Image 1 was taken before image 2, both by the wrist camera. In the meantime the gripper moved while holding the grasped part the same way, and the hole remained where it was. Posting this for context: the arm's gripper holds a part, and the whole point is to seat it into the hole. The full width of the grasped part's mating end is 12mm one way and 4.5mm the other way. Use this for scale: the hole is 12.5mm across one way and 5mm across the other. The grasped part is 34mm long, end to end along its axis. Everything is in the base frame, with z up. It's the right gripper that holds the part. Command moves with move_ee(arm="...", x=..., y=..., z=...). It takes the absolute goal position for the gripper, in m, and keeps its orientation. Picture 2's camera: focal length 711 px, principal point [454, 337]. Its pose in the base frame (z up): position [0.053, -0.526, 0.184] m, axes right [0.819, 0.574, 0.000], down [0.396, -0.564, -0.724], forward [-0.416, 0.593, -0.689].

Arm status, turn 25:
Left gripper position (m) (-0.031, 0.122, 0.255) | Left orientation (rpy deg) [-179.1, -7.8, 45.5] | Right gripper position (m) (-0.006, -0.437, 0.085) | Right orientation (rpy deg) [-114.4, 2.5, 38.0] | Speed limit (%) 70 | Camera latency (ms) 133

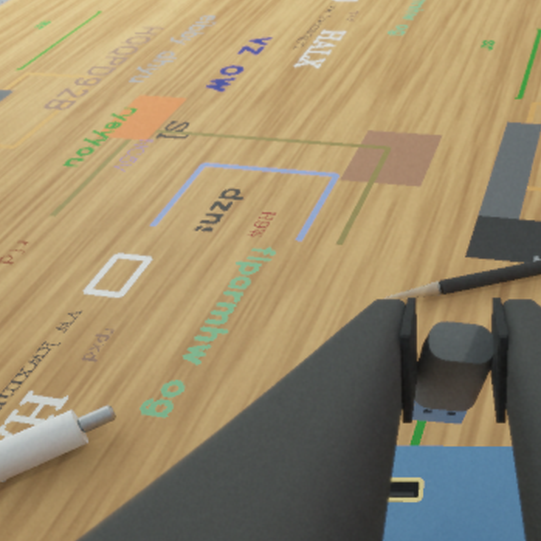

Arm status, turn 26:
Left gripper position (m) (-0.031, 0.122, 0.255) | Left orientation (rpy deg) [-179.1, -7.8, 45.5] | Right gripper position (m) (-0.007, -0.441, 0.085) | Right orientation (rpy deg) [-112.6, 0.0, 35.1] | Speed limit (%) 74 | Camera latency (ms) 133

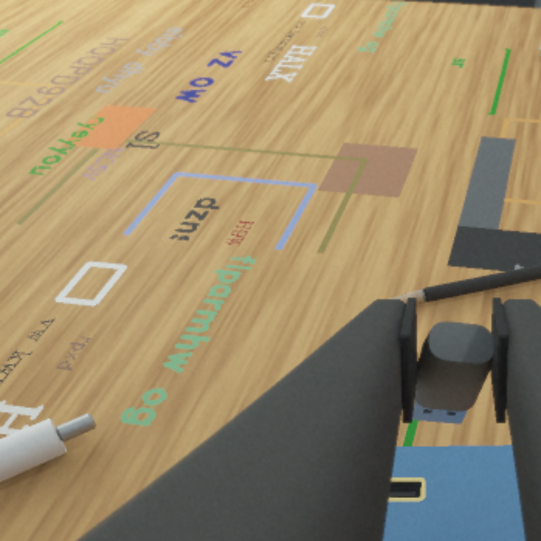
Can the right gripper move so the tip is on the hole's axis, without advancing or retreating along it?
move_ee(arm="right", x=-0.015, y=-0.448, z=0.085)
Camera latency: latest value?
133 ms
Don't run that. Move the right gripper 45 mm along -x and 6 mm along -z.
move_ee(arm="right", x=-0.052, y=-0.441, z=0.079)
